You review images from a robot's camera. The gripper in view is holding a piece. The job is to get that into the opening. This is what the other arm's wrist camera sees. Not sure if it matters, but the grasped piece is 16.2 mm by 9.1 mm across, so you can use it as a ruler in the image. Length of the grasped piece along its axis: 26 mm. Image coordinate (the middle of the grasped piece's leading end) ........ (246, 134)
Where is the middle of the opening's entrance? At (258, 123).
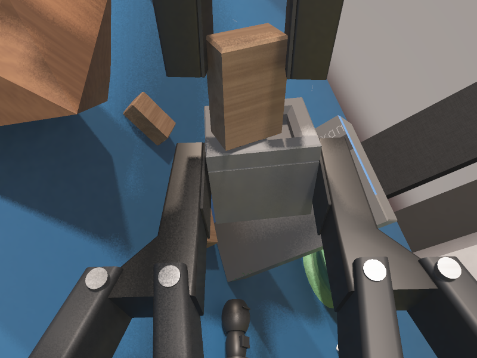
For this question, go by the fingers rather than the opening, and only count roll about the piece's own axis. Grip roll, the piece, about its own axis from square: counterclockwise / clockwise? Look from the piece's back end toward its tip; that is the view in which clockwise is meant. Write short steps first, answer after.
Across its tip, its midline runs from (220, 142) to (270, 126)
Square in the fingers, that would run from (218, 133) to (274, 134)
So it's rolled about 30° counterclockwise
So: Counterclockwise
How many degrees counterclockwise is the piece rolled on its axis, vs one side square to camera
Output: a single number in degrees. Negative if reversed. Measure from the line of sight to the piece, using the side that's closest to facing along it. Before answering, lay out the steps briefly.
Across its tip, its midline runs from (220, 142) to (270, 126)
Square to the camera, that would run from (217, 133) to (274, 134)
So it's rolled about 28° counterclockwise
So: 28
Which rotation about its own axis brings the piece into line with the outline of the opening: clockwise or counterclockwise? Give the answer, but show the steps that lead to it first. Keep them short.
Across its tip, its midline runs from (220, 142) to (270, 126)
Matched to the opening, that would run from (217, 135) to (274, 132)
So it's rolled about 22° counterclockwise
So: Clockwise
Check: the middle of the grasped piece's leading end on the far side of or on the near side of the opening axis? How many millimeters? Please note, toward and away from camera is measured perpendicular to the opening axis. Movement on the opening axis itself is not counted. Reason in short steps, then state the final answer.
Tip at (246, 134), opening at (258, 123)
Gap along the axis ≈ 0.6 mm
Pushed straight in, it lands at (246, 135)
Its miss has a component of 11.8 px to the near side
Scale that way ≈ 2.3 px/mm
Offset = 11.8 / 2.3 = 5.1 mm
So: 5.1 mm to the near side
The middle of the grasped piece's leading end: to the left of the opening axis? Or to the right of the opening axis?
Left
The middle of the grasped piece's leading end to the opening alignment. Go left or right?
Right
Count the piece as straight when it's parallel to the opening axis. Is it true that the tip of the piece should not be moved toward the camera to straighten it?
Yes
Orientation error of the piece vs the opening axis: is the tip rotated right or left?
Left
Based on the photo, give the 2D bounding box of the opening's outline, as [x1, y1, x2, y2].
[223, 109, 295, 139]
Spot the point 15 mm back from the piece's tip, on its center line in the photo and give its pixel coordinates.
(246, 82)
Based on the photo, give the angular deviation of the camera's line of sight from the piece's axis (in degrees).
53
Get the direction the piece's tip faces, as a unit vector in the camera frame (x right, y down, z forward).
[0.01, 0.73, 0.69]
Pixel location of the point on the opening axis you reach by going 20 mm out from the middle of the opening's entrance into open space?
(257, 54)
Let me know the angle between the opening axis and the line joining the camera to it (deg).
53
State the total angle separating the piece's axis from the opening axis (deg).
3
